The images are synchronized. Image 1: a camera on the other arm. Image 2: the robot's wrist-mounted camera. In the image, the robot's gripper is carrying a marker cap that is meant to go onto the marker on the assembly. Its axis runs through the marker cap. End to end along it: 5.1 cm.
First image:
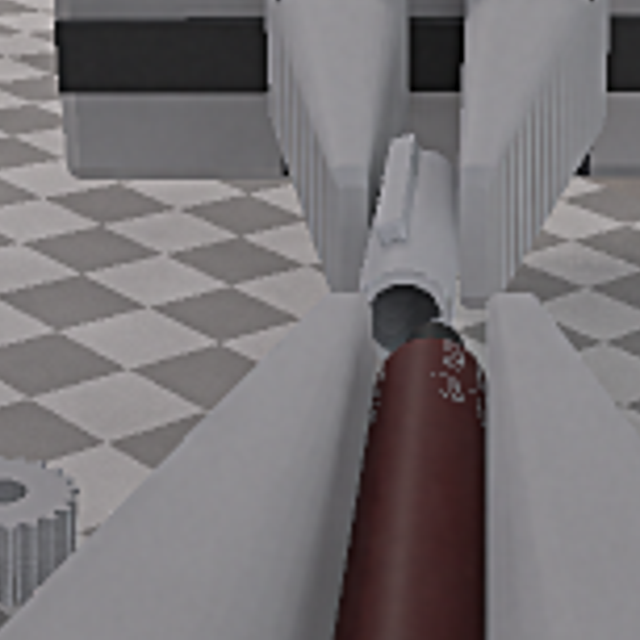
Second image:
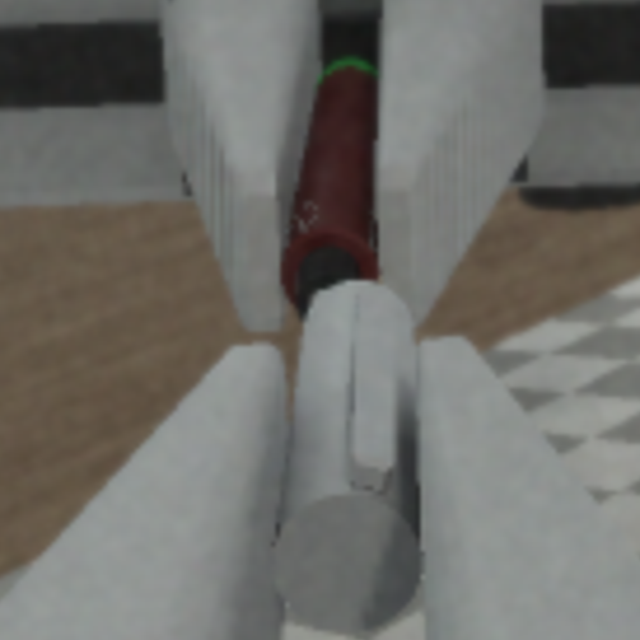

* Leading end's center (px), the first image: [404, 319]
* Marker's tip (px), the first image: [436, 328]
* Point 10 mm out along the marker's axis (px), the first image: [439, 296]
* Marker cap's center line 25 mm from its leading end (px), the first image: [413, 246]
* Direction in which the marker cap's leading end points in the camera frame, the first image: [-0.01, 0.30, -0.95]
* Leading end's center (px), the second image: [358, 332]
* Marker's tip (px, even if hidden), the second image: [323, 325]
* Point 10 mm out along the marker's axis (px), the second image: [319, 360]
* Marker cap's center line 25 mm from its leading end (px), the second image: [354, 429]
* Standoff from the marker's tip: 2.5 mm
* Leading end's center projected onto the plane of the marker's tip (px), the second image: [359, 323]
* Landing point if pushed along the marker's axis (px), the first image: [402, 327]
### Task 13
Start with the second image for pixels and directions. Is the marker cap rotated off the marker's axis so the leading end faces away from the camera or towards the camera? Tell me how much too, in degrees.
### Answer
0°
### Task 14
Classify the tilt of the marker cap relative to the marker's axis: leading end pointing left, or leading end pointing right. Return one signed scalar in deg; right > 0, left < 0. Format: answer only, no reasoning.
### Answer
0
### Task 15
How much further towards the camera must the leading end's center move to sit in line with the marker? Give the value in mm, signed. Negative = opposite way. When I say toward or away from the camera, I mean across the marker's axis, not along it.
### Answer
-0.5
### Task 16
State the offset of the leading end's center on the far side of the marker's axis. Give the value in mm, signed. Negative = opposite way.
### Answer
-0.5
